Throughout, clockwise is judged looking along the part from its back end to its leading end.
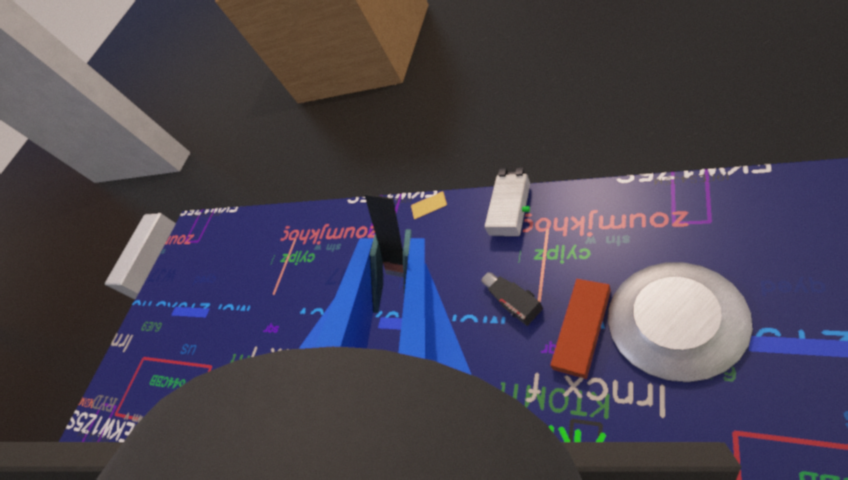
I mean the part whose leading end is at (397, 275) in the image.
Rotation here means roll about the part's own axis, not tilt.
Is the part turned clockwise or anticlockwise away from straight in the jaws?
Clockwise
